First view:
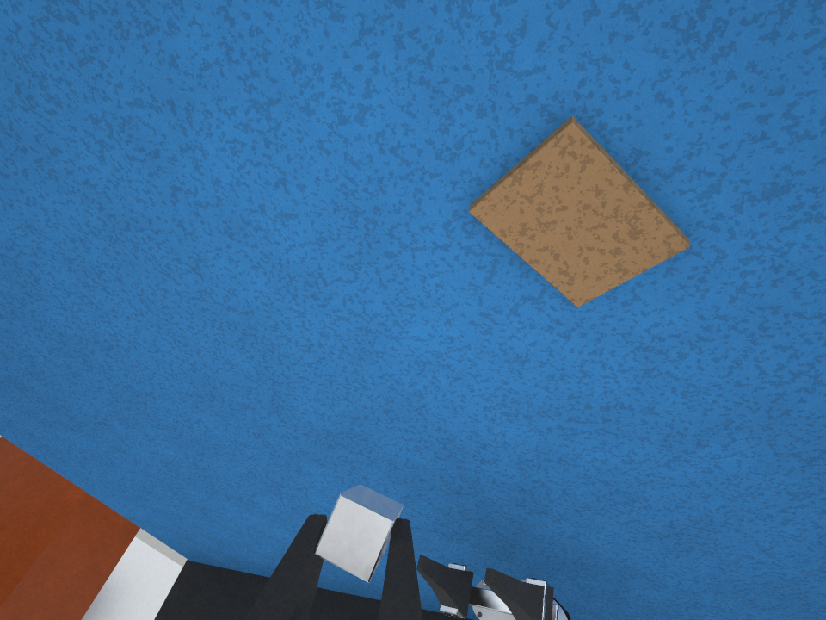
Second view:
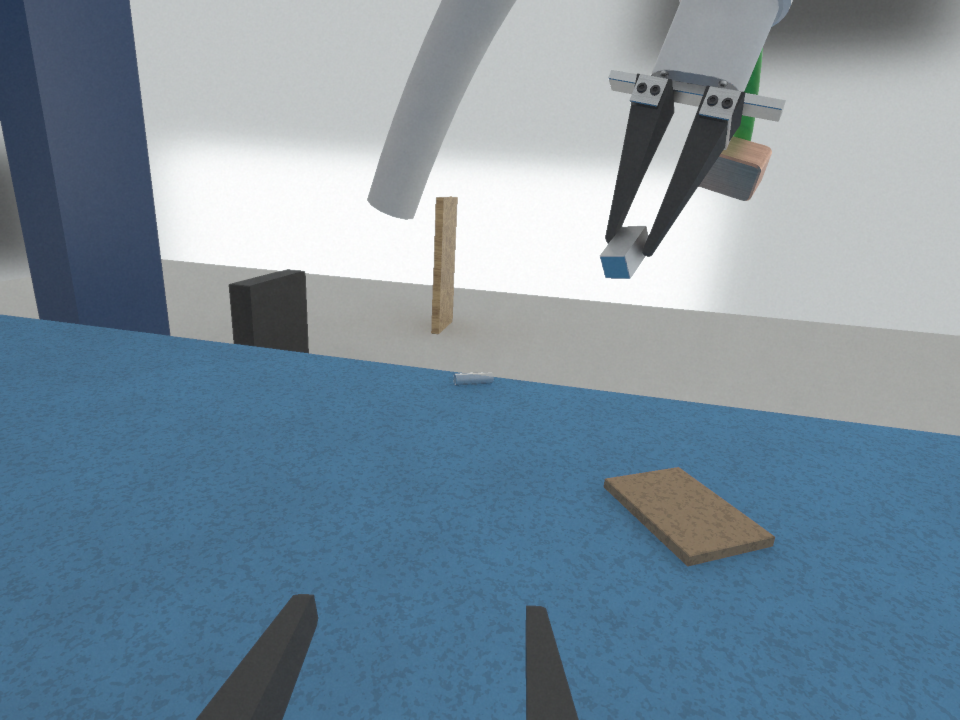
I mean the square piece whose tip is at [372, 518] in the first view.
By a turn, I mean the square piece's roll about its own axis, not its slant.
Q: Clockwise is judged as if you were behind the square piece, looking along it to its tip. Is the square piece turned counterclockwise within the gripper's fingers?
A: No

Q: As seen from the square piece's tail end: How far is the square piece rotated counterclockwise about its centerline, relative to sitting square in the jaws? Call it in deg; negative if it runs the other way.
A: -21.6
